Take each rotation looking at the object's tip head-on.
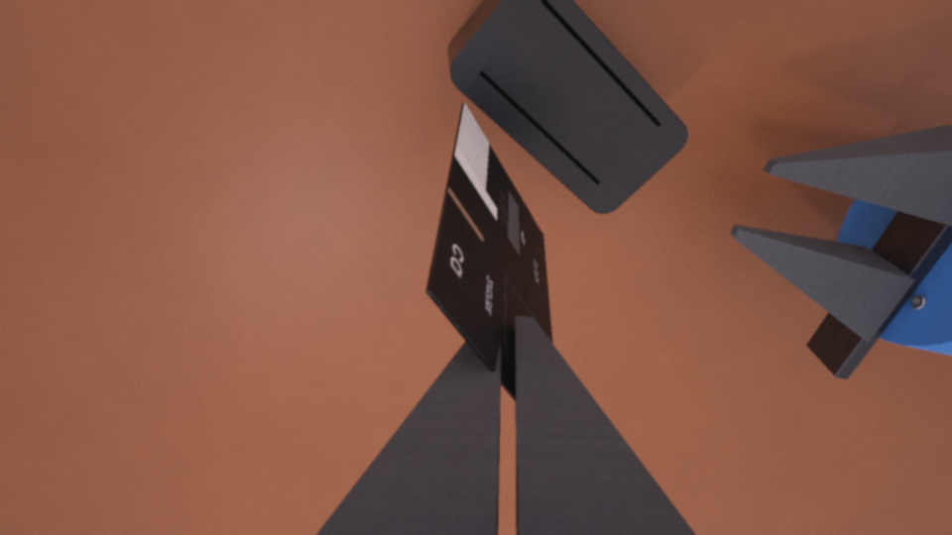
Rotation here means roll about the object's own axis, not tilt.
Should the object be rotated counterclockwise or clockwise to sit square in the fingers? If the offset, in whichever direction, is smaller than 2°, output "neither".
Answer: Counterclockwise
